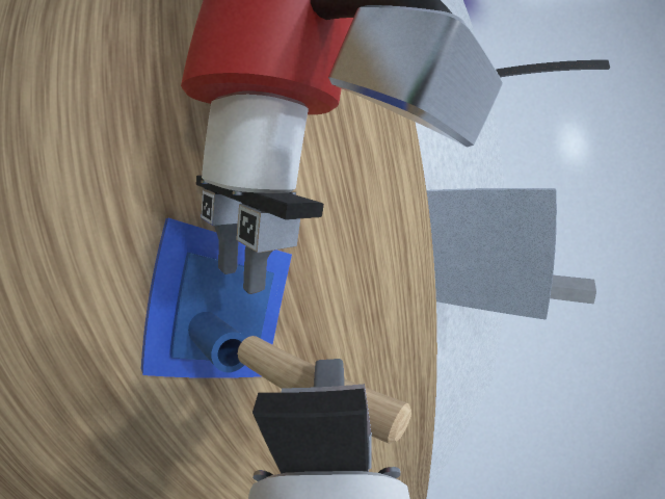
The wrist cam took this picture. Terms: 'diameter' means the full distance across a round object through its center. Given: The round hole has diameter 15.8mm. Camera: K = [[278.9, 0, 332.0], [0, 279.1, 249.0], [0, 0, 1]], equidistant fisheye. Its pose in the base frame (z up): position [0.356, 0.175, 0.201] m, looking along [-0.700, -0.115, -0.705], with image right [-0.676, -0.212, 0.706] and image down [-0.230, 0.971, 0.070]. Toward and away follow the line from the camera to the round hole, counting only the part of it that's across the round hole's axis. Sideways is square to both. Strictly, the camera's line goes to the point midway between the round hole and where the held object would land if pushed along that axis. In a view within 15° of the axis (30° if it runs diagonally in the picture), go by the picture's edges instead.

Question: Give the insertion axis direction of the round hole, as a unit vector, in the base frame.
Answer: [0.00, 0.00, -1.00]

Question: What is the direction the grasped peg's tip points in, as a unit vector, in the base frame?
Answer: [0.14, -0.01, -0.99]

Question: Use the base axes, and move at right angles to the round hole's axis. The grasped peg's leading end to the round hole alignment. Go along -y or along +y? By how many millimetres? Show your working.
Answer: Move toward the bottom of the picture ≈ 6.9 mm, along [0.54, 0.84, 0.00]
Move to the far side ≈ 0.9 mm, along [-0.84, 0.54, 0.00]
y: 6.9 × 0.84 + 0.9 × 0.54 = 6.3 mm
Answer: +y, 6.3 mm

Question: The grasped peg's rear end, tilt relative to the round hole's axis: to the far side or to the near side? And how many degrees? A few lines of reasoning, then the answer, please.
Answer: Tip at [248, 349]
50 mm back along its center line: [329, 393]
If it were straight, that would be at [317, 395]
The difference has a component of 9.8 px to the far side
At about 1.63 px/mm, that's 9.8 / 1.63 = 6.0 mm
Its rear end leans asin(6.0 / 50) = 7° that way, so its tip points to the near side
Answer: Far side, 7°
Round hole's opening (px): [231, 352]
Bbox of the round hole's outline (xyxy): [217, 338, 244, 366]
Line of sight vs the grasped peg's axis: 43°
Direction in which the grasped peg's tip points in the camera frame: [-0.79, -0.11, 0.60]
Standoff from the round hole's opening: 11.0 mm
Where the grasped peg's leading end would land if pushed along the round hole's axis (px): [238, 341]
